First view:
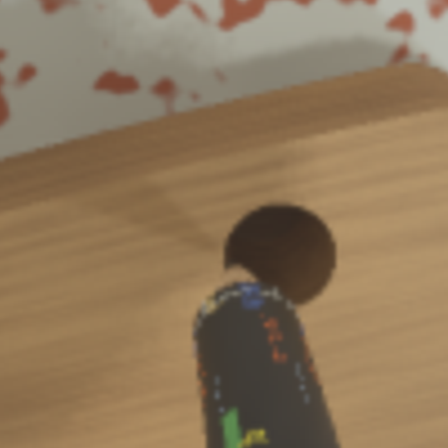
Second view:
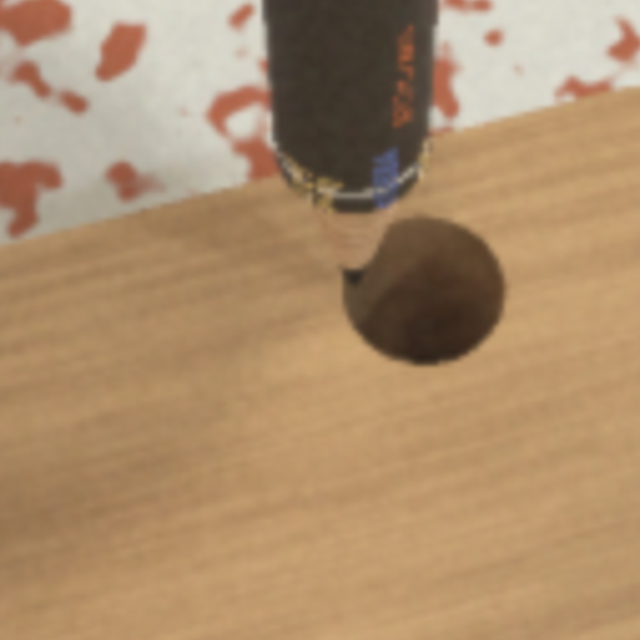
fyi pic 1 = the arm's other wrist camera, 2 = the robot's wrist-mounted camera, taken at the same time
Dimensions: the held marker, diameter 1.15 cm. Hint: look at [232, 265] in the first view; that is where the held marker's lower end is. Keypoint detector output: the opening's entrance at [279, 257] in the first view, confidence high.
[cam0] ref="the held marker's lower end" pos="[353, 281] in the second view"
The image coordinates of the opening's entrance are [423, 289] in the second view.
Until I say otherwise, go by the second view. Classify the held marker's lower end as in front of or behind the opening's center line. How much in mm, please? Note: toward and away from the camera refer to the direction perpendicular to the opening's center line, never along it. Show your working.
The second view: leading end at [353, 281], opening at [423, 289]
The first view: leading end at [232, 265], opening at [279, 257]
Let g be the gap along the axis, d the offset away from the second view's camera, and s the offset to the right in the second view
s ≈ -6.0 mm
In the second view it looks 0.4 mm out along the axis: 0.44 g + 0.9 d + 0.04 s = 0.4
In the first view it looks -0.9 mm out along the axis: 0.33 g - 0.87 d + 0.36 s = -0.9
Solving: g = 2.5 mm, d = -0.5 mm
So: 0.5 mm in front
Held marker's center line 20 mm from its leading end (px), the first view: [245, 324]
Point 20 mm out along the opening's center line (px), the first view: [298, 314]
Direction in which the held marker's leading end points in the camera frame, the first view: [-0.06, -0.53, 0.85]
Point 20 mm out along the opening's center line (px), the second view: [431, 173]
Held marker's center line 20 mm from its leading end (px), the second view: [352, 161]
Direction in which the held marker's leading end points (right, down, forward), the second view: [0.01, 0.39, 0.92]
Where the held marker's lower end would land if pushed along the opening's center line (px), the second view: [353, 293]
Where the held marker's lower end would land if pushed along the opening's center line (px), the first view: [231, 259]
